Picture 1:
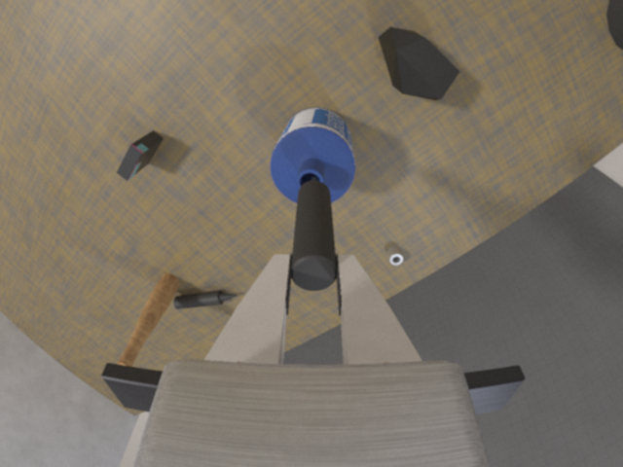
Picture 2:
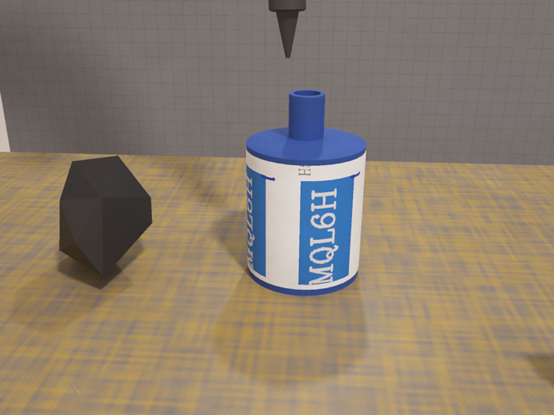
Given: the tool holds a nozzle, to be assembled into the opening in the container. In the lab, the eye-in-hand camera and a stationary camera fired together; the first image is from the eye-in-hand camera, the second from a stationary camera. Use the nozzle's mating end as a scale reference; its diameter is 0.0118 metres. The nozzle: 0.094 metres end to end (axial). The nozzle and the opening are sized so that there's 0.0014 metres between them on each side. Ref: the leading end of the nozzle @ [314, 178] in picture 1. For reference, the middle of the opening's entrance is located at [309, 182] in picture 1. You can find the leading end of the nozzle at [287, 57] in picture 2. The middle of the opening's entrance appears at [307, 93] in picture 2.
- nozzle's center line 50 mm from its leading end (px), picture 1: [314, 219]
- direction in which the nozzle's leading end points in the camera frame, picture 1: [0.01, -0.55, 0.84]
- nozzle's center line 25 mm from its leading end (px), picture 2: [287, 6]
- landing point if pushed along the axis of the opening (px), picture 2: [287, 94]
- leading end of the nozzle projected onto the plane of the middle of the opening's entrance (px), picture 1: [315, 167]

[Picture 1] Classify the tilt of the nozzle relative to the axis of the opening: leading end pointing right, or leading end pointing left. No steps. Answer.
left

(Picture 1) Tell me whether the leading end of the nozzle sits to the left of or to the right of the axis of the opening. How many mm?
right, 2.4 mm

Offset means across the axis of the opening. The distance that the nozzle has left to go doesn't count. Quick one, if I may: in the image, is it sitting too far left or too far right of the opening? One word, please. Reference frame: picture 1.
right

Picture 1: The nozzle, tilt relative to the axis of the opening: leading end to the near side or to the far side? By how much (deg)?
near side, 0.9°

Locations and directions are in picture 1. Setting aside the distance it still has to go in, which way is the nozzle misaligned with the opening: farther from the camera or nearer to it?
Nearer

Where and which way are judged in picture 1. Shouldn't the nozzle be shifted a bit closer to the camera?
No

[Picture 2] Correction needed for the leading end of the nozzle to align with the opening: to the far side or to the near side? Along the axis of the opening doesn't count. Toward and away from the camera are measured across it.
far side

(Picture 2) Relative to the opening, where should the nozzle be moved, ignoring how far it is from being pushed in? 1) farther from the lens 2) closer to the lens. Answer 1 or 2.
1
